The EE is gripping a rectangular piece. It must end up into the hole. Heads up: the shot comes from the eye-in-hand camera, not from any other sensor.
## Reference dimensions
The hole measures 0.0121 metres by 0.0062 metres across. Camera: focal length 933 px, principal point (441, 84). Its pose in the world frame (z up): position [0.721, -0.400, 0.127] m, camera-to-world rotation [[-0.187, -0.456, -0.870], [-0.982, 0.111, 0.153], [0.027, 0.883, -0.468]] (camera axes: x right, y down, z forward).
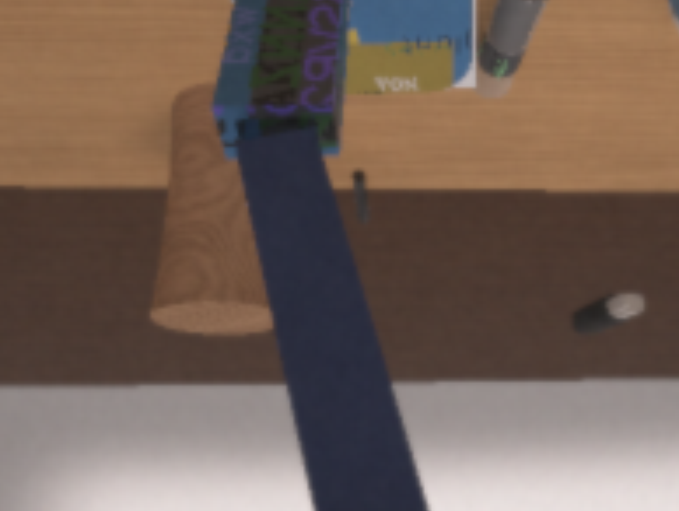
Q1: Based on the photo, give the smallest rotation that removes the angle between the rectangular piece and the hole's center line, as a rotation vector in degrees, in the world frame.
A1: [-15, 4, 5]
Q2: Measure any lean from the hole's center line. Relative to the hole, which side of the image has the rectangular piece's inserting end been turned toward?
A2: Left
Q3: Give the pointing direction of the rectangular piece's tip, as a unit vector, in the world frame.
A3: [-0.21, 0.32, -0.92]
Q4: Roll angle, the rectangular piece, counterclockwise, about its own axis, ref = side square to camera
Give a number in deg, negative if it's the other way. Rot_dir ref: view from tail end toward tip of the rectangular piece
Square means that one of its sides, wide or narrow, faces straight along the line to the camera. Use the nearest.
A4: -4
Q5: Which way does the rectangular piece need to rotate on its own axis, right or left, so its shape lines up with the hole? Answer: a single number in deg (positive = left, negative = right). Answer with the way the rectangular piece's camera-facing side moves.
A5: 3
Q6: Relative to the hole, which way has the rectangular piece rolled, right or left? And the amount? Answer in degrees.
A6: right, 3°
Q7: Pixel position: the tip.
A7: (275, 144)
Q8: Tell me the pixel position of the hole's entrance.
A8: (277, 132)
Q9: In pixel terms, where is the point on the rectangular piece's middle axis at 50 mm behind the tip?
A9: (357, 460)
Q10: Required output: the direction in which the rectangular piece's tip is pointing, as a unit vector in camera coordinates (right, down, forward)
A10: [-0.30, -0.68, 0.66]
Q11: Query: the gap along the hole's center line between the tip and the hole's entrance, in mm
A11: 3 mm
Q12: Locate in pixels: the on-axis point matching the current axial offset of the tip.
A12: (275, 144)
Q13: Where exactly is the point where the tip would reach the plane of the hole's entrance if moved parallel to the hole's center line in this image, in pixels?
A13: (277, 132)
